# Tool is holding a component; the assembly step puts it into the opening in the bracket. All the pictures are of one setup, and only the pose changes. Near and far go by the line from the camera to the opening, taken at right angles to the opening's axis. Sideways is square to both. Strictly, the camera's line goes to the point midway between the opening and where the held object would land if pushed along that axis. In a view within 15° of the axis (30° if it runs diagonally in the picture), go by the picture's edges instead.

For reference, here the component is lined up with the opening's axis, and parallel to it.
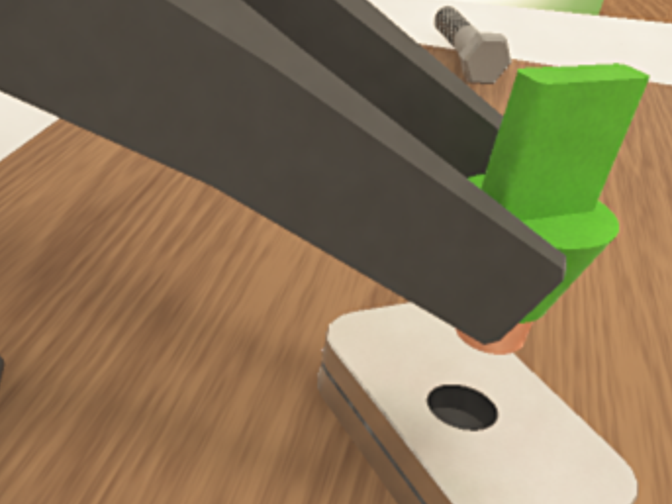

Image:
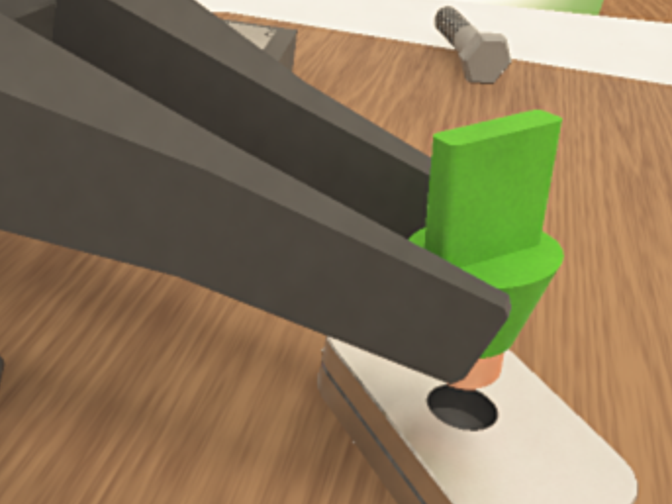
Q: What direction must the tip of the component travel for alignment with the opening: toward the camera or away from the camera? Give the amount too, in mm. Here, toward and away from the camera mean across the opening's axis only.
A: 0 mm
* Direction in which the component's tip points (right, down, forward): [0.09, 0.78, 0.62]

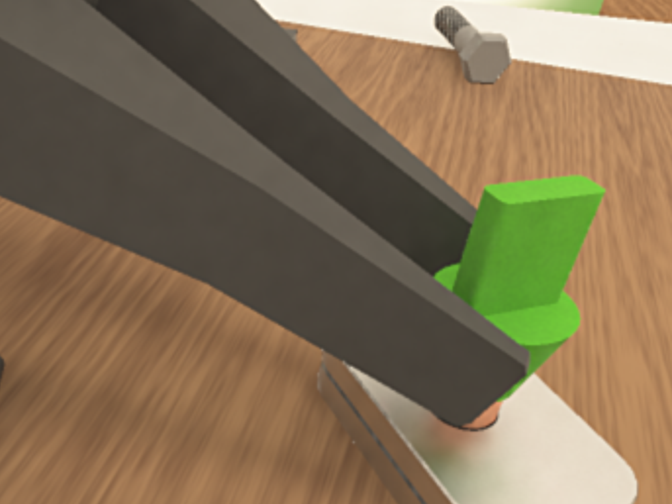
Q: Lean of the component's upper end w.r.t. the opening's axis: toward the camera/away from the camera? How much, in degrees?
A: 0.0°
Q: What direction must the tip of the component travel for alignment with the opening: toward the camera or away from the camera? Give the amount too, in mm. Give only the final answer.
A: 0 mm
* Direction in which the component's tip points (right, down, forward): [-0.07, 0.74, 0.67]

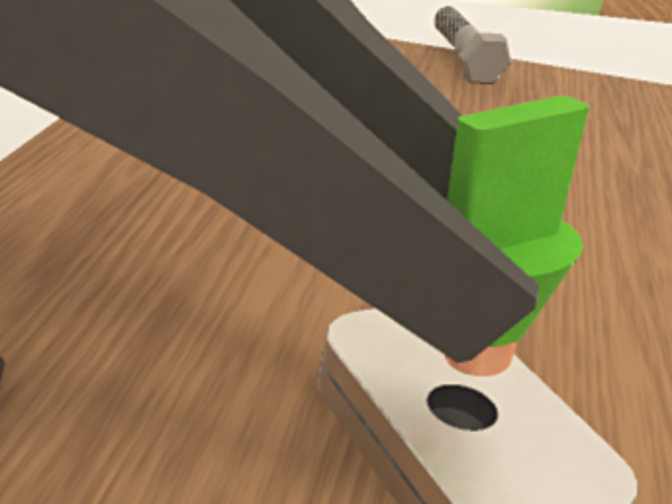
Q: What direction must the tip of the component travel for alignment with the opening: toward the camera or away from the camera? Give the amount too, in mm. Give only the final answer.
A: Toward, 2 mm
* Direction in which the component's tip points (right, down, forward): [0.06, 0.76, 0.65]

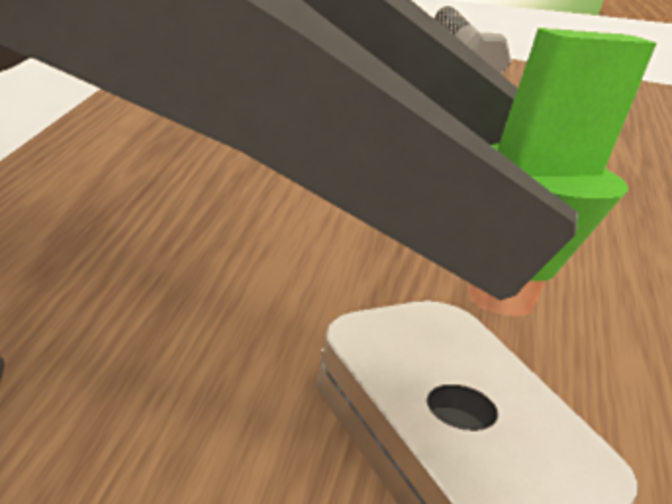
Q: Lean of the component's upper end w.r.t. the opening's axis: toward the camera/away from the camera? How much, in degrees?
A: Away, 6.1°
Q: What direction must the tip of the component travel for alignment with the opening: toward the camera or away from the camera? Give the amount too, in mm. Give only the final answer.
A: Toward, 9 mm
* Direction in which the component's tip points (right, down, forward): [-0.12, 0.80, 0.59]

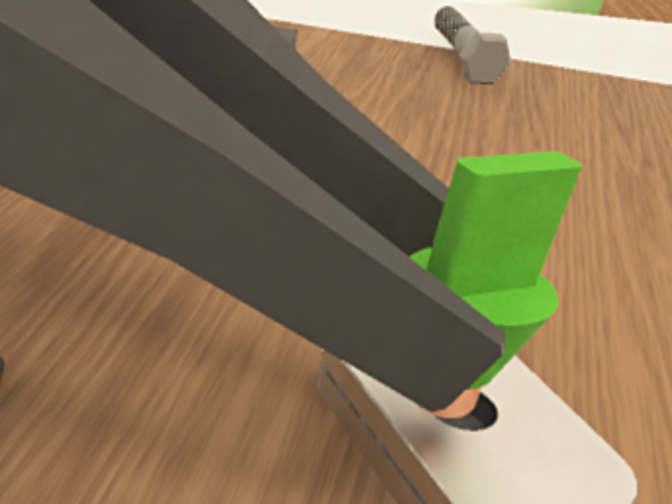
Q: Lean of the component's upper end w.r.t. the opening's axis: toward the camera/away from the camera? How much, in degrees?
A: Away, 1.8°
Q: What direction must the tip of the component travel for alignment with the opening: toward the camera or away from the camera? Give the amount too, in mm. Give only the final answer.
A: Away, 5 mm
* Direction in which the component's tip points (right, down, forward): [-0.08, 0.76, 0.65]

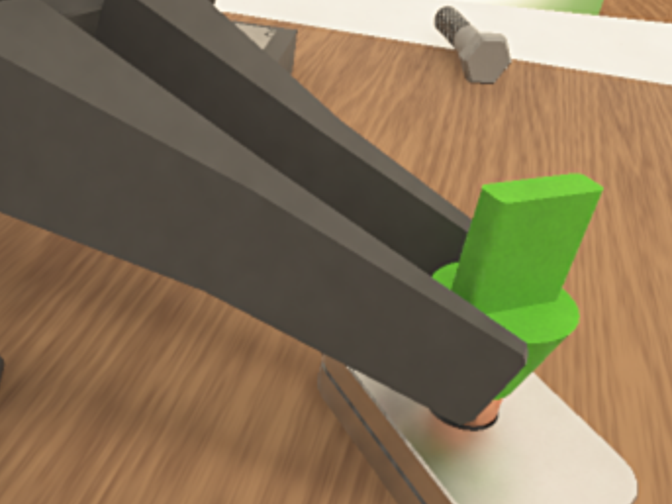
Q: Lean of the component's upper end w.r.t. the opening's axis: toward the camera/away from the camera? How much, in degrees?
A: Toward, 0.6°
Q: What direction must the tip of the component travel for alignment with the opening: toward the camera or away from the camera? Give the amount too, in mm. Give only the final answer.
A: 0 mm
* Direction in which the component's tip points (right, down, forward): [-0.06, 0.74, 0.67]

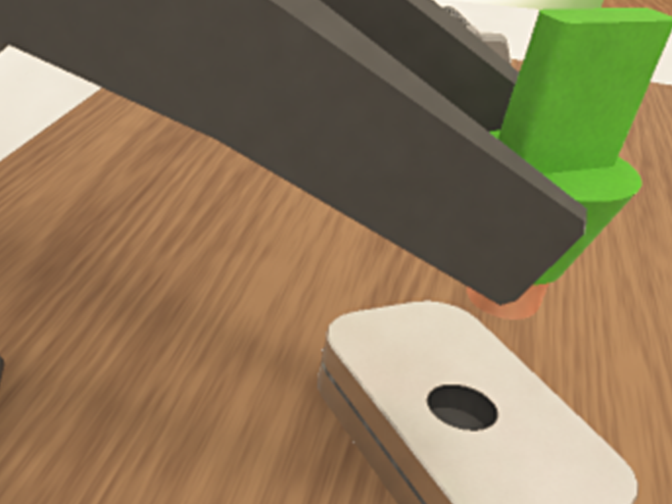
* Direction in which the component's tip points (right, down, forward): [-0.08, 0.74, 0.67]
